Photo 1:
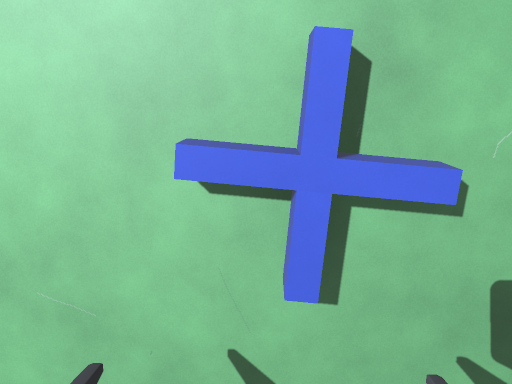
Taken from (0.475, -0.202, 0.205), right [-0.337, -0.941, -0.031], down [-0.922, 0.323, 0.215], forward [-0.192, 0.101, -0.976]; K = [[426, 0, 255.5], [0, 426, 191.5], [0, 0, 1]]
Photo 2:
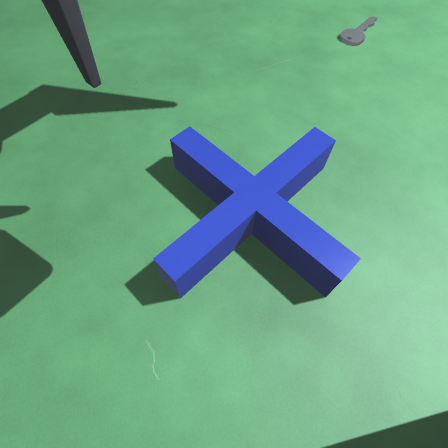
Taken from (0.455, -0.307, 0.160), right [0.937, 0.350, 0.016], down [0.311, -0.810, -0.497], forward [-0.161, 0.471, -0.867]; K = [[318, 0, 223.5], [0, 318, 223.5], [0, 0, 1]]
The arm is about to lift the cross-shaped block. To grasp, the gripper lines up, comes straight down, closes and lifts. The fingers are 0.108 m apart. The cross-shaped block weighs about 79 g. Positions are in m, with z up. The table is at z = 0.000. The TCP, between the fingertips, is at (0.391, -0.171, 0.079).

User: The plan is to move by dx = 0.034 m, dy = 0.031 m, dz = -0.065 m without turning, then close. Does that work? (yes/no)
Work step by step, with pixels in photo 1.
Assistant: Open fingertips: (67, 242) and (292, 248)
Their height above the table: 0.014 m
Way in: a finger hits the cross-shaped block at (302, 255).
Answer: no

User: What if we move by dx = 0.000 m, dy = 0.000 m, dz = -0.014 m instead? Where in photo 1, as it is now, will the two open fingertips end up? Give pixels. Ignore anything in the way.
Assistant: (117, 344) and (412, 354)

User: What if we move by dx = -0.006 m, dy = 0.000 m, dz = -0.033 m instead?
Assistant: (139, 331) and (401, 339)

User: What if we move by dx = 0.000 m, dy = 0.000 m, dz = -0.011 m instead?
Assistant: (115, 348) and (414, 358)
